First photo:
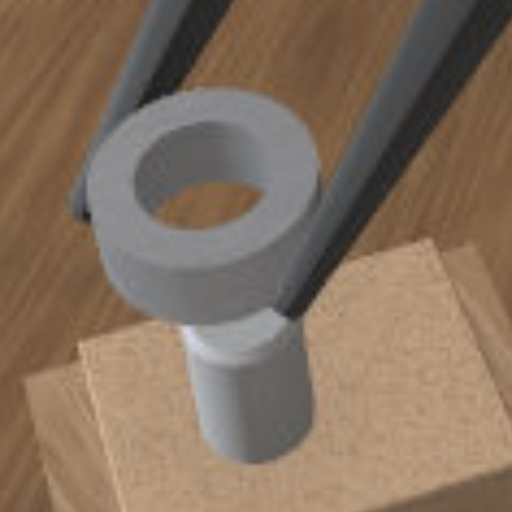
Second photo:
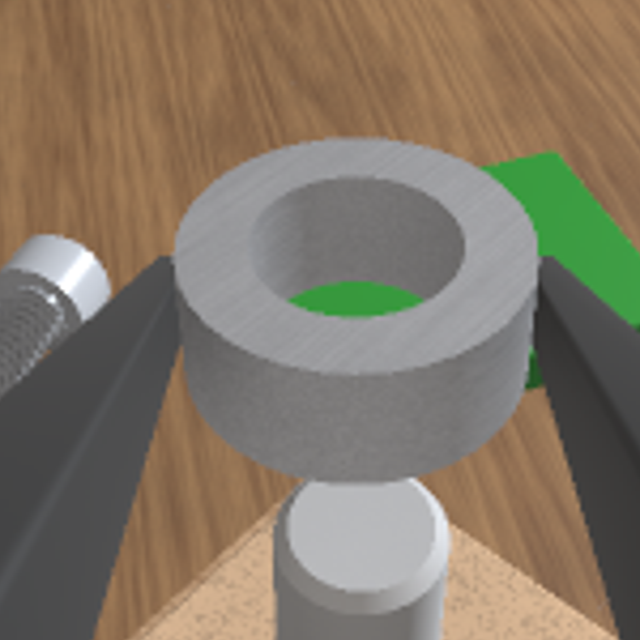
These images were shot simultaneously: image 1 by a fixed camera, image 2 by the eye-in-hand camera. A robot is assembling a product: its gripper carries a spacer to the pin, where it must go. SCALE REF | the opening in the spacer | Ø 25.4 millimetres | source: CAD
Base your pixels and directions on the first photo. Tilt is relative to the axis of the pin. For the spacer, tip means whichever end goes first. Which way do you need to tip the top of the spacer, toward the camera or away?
away

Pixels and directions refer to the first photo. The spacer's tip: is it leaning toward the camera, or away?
away

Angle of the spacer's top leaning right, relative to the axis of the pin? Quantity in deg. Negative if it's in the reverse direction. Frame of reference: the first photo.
-1

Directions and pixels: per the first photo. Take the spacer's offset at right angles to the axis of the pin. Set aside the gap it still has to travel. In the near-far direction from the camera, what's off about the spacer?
It's too near the camera.

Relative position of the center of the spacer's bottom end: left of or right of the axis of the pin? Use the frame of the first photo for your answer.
Left

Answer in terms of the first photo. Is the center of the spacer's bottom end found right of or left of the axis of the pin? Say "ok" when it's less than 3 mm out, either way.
ok
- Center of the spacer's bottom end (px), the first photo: (214, 233)
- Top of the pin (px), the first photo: (239, 310)
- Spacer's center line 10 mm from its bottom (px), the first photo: (207, 199)
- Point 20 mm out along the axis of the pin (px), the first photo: (228, 243)
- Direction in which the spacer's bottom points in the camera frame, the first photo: [0.03, 0.74, 0.68]
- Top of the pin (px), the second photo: (361, 525)
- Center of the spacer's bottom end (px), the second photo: (356, 350)
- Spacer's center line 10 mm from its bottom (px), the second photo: (356, 289)
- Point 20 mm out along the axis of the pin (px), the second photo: (365, 425)
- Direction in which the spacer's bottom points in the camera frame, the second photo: [0.00, 0.84, 0.55]
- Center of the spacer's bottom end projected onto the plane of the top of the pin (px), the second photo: (351, 496)
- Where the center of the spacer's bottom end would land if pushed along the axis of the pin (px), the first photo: (231, 329)

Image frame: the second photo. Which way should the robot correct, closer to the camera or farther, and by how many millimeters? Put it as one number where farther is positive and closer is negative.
-4.6 mm

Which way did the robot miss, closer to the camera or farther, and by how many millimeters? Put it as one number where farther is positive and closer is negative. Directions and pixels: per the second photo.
+4.6 mm
